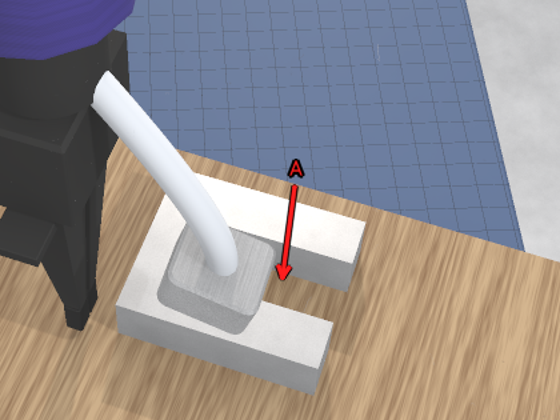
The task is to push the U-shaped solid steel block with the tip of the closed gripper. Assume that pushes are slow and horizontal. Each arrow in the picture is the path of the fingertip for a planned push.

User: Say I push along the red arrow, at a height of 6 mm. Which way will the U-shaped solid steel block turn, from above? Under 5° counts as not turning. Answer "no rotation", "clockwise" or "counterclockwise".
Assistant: clockwise
